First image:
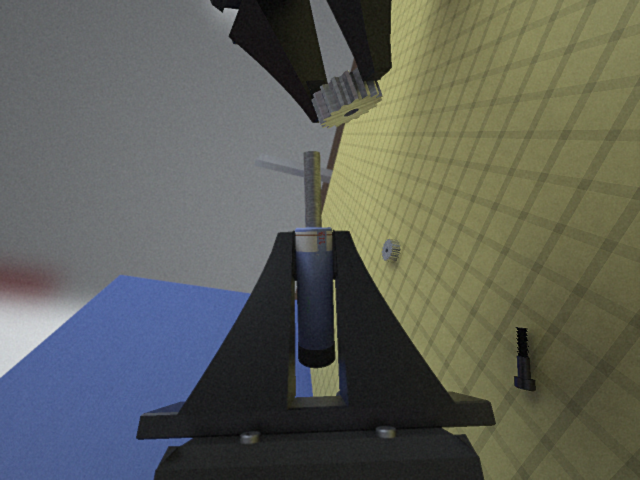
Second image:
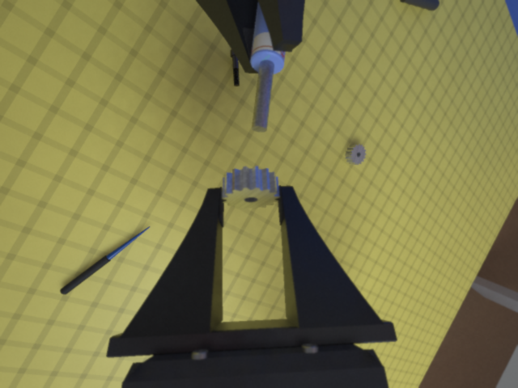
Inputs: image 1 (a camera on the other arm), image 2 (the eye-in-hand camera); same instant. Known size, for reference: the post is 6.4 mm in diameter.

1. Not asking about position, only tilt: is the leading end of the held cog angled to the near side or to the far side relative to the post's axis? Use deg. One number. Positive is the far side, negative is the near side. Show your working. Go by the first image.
Leading end at [351, 112]
10 mm back along its center line: [342, 89]
If it were straight, that would be at [350, 88]
The difference has a component of 1.1 px to the near side
At about 1.24 px/mm, that's 1.1 / 1.24 = 0.9 mm
Its rear end leans asin(0.9 / 10) = 5° that way, so its leading end points to the far side
=> 5
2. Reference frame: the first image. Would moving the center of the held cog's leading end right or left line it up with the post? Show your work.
Leading end at [351, 112], post at [311, 153]
Gap along the axis ≈ 18.9 mm
Pushed straight on, it lands at [352, 158]
Its miss has a component of 40.0 px right
Scale that way ≈ 2.49 px/mm
Offset = 40.0 / 2.49 = 16.1 mm
=> Left
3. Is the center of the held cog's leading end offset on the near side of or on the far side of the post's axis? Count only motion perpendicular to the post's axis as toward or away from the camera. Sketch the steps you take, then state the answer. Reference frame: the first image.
The first image: leading end at [351, 112], post at [311, 153]
The second image: leading end at [250, 180], post at [259, 129]
Let g be the gap along the axis, d the offset away from the first image's camera, and s the offset to the right in the first image
s ≈ 16.1 mm
In the first image it looks 15.9 mm out along the axis: 0.96 g - 0.26 d + 0.02 s = 15.9
In the second image it looks -1.3 mm across the axis (right is positive): 0.8 d - 0.6 s = -1.3
Solving: g = 19.1 mm, d = 10.4 mm
=> Far side
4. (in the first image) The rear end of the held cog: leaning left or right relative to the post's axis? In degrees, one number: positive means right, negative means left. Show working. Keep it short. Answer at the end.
Leading end at [351, 112]
10 mm back along its center line: [342, 89]
If it were straight, that would be at [350, 88]
The difference has a component of 8.3 px left
At about 2.43 px/mm, that's 8.3 / 2.43 = 3.4 mm
Its rear end leans asin(3.4 / 10) = 20° that way, so its leading end points right
=> -20
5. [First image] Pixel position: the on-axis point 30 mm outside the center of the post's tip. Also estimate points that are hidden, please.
[309, 73]
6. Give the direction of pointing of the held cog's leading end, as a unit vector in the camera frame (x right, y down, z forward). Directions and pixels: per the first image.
[0.37, 0.92, 0.11]
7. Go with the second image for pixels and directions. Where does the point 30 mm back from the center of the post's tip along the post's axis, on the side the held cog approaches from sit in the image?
[250, 200]
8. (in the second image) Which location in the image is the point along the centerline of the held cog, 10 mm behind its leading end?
[250, 198]
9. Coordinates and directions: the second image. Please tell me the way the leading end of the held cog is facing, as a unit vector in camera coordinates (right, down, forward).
[-0.04, -0.92, 0.40]
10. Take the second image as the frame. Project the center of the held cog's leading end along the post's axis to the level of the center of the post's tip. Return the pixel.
[254, 143]
